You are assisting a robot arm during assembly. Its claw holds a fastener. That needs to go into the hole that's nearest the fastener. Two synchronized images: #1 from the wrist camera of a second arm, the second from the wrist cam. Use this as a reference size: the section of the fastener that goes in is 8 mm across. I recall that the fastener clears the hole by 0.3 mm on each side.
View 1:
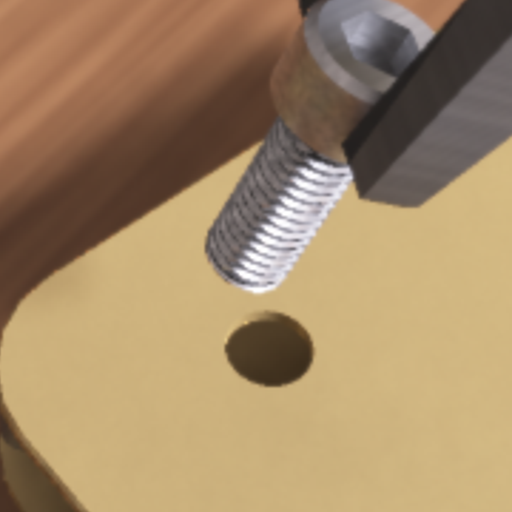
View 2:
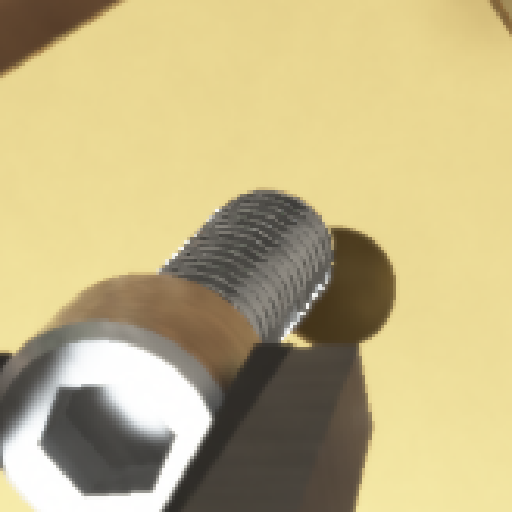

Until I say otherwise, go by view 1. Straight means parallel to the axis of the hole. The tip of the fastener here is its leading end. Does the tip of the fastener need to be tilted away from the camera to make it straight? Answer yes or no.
yes
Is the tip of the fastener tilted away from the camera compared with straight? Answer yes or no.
no
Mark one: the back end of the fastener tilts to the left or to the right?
right
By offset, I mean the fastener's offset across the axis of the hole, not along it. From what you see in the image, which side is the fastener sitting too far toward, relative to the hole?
The left
